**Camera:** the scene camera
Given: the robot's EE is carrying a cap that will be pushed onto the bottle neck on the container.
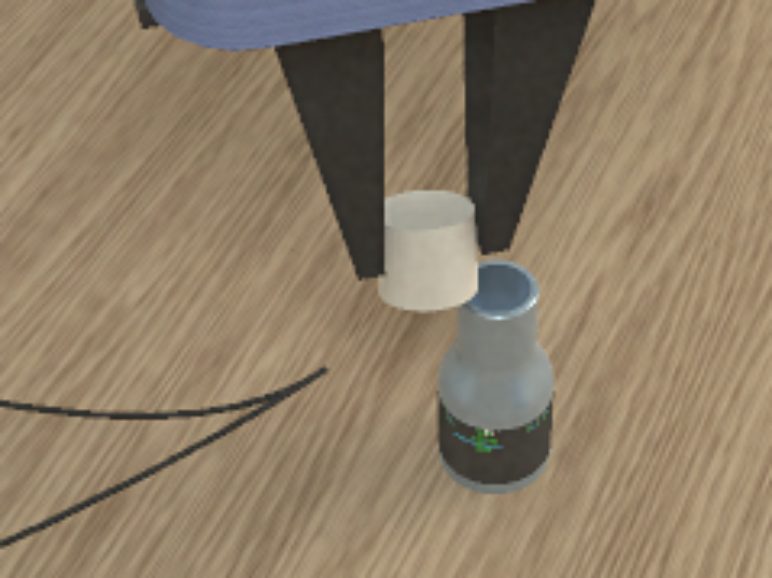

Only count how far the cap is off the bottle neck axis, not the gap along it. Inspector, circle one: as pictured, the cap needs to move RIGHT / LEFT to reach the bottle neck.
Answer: Right
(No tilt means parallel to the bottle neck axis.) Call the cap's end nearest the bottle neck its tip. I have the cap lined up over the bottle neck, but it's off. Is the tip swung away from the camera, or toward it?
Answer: Toward the camera.
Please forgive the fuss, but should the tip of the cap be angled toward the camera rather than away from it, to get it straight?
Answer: No
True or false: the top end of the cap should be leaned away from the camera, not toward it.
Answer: False
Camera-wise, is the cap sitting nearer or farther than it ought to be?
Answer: nearer
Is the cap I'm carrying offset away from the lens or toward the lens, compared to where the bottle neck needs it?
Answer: It's offset toward the lens.
